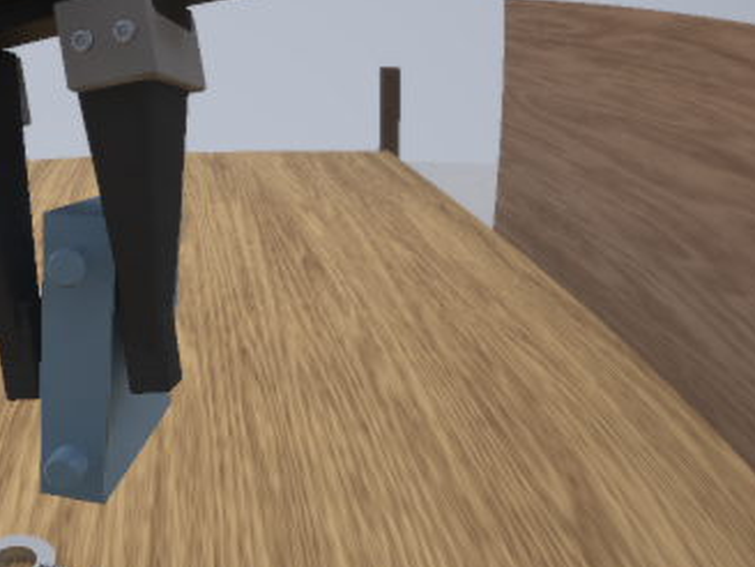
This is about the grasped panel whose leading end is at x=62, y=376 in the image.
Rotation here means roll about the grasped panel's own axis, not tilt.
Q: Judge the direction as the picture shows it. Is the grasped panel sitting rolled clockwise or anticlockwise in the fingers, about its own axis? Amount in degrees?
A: 12 degrees clockwise
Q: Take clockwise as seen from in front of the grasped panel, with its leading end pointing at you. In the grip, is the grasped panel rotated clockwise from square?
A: Yes
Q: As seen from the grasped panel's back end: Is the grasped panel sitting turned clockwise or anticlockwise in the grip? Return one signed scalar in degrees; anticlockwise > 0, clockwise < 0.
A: 12
